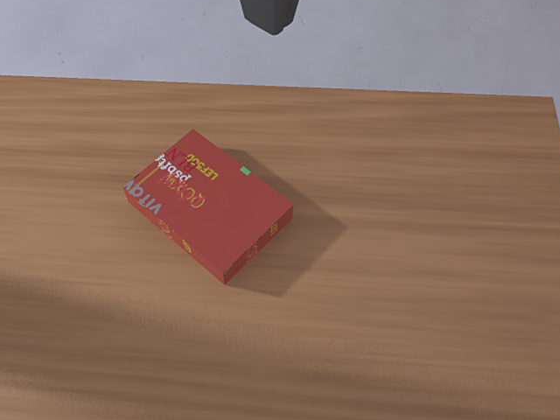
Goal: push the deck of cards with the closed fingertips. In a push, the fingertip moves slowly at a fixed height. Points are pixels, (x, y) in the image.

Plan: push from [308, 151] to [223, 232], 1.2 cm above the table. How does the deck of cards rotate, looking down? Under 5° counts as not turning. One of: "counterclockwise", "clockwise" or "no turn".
clockwise
